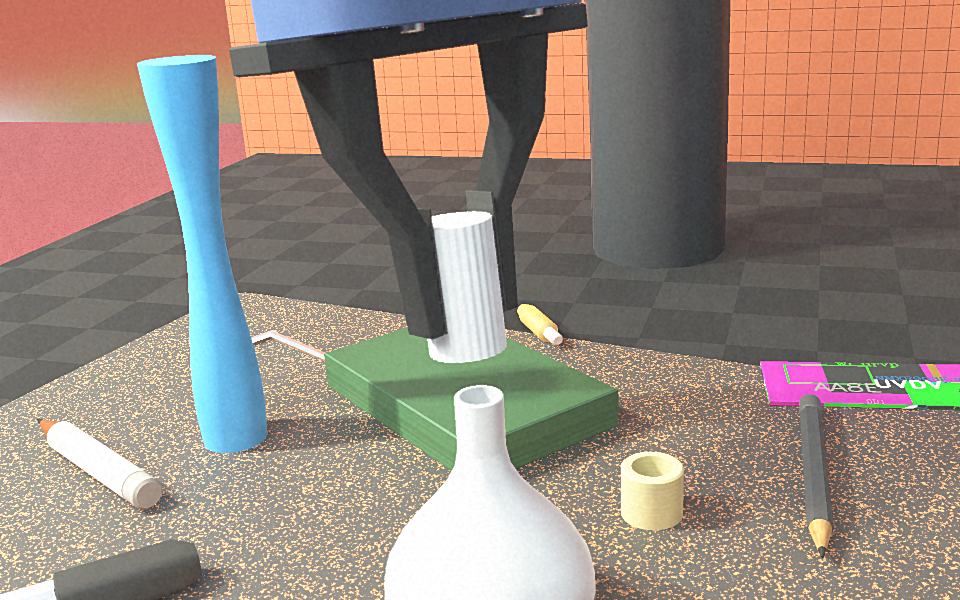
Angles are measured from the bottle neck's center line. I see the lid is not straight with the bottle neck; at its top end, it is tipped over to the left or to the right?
It is tipped to the left.
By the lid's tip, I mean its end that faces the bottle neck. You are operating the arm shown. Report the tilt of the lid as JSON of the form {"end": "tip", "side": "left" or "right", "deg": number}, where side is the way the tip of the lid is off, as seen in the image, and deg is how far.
{"end": "tip", "side": "right", "deg": 4}
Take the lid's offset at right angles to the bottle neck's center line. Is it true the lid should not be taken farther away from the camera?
No
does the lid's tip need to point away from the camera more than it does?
yes
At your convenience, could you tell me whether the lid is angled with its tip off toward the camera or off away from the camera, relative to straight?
Toward
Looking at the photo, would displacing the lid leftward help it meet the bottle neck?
No
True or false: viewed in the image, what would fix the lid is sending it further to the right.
True
